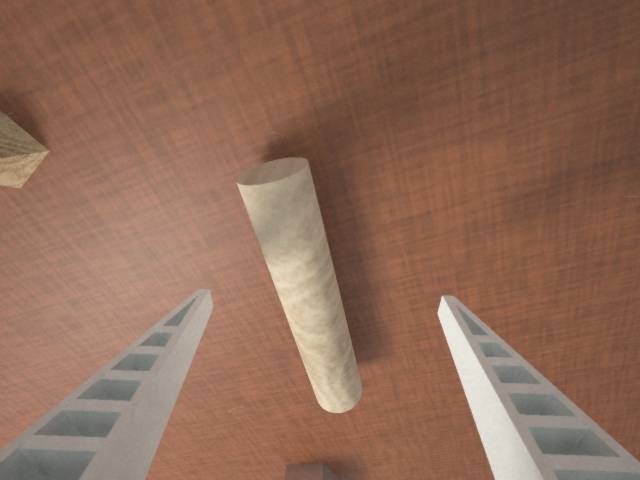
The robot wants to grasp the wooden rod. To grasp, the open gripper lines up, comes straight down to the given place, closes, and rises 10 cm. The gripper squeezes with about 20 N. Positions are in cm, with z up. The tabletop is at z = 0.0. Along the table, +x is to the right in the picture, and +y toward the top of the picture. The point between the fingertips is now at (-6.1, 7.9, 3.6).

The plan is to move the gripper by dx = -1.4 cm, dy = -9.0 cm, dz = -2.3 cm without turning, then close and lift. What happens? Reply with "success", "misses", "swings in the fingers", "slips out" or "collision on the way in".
success

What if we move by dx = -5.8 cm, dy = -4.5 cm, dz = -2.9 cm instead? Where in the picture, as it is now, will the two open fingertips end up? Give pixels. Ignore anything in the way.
(143, 321) and (308, 326)

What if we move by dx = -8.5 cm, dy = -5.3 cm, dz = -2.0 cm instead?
(92, 342) and (259, 347)

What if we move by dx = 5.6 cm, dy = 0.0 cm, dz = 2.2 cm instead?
(345, 343) and (619, 351)

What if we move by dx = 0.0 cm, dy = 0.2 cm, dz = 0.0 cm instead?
(210, 293) and (440, 300)

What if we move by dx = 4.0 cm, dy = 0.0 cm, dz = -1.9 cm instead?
(308, 272) and (513, 277)
